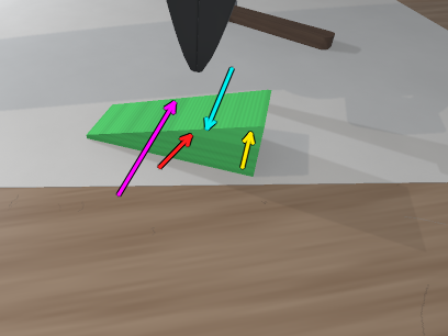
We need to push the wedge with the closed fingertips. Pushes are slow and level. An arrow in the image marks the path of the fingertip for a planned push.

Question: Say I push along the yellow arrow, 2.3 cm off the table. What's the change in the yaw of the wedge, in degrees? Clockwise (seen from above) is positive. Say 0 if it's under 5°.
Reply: -10
